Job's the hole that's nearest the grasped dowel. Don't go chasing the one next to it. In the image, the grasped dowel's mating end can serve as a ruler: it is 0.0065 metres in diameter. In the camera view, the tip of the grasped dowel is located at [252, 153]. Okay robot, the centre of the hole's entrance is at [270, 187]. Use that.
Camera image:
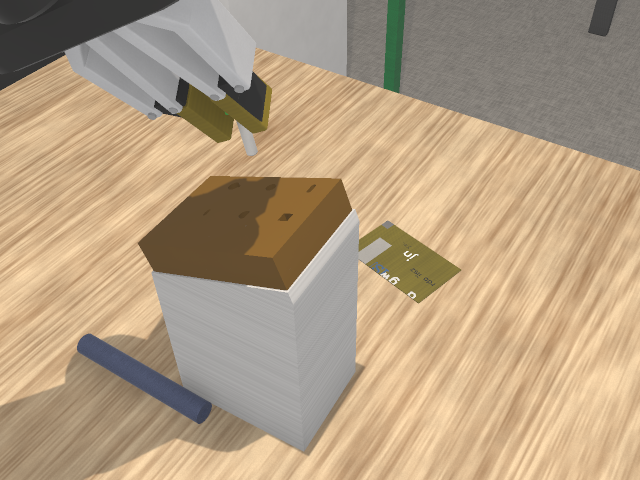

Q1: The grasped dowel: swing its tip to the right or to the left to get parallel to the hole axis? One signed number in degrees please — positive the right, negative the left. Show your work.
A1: Tip at [252, 153]
10 mm back along its center line: [247, 138]
If it were straight, that would be at [246, 138]
The difference has a component of 1.6 px to the right
At about 1.79 px/mm, that's 1.6 / 1.79 = 0.9 mm
Its tail end leans asin(0.9 / 10) = 5° that way, so its tip points to the left
=> +5
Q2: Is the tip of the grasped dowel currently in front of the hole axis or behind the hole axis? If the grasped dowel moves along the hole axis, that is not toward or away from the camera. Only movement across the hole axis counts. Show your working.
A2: Tip at [252, 153], hole at [270, 187]
Gap along the axis ≈ 25.3 mm
Pushed straight in, it lands at [268, 190]
Its miss has a component of 2.4 px toward the viewer
Scale that way ≈ 0.75 px/mm
Offset = 2.4 / 0.75 = 3.2 mm
=> In front
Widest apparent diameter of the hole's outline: 11 px
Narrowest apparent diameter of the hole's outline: 5 px
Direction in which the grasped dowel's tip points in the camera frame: [0.21, 0.79, 0.57]
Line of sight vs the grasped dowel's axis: 63°
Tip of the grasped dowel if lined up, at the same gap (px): [255, 150]
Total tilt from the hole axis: 6°
